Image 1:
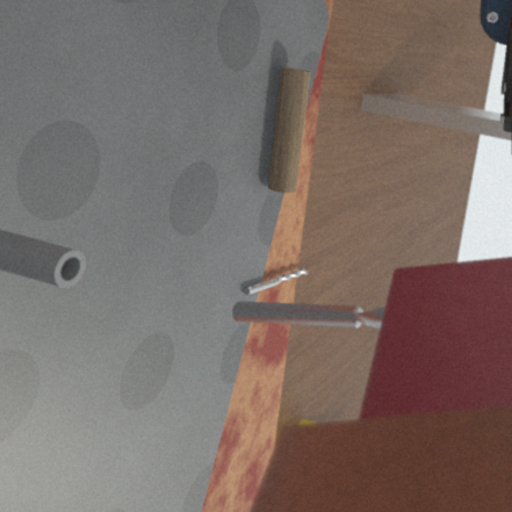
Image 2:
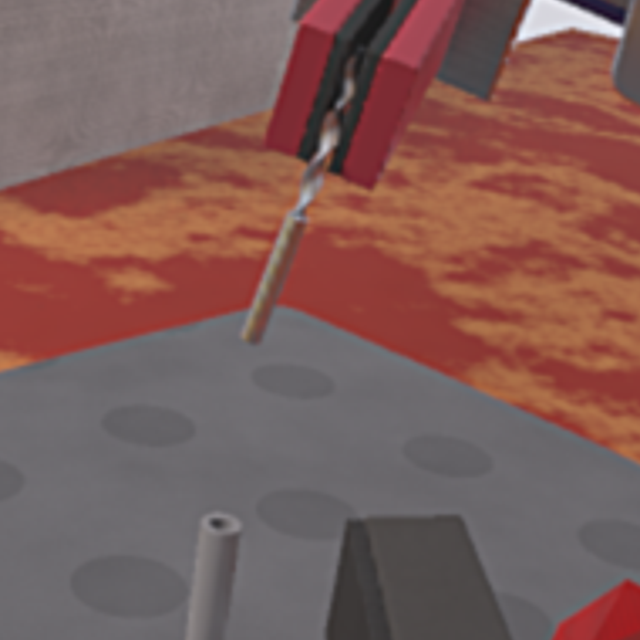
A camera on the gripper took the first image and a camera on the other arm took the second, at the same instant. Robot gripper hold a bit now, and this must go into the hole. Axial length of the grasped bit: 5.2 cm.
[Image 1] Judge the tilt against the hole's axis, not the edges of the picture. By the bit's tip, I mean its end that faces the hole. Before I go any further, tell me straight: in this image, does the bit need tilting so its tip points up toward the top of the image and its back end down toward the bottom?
Yes
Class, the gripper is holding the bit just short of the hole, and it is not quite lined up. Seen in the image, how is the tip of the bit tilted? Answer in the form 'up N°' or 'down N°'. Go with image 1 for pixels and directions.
down 11°
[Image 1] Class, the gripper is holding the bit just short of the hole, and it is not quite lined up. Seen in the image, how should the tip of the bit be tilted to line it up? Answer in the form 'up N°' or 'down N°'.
up 11°
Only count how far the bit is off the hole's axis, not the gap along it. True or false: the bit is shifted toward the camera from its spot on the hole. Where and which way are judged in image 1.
True
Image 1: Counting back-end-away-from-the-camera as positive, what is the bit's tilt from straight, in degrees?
-8 degrees
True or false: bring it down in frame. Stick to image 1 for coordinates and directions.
True
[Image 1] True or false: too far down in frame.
False
